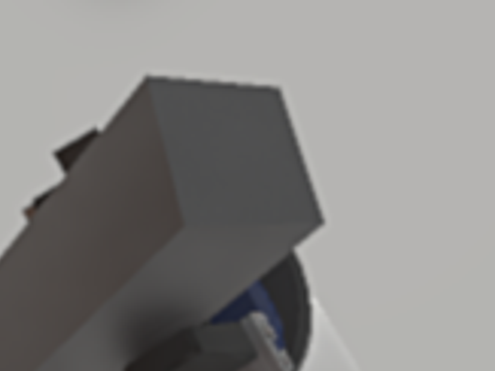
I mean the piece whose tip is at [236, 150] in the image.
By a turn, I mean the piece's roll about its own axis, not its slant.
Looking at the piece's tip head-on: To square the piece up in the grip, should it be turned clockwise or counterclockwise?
counterclockwise

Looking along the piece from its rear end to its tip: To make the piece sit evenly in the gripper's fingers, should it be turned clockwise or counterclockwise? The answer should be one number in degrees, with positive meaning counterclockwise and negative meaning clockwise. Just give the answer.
-18

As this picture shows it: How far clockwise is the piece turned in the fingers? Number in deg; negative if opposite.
18

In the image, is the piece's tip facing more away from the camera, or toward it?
toward
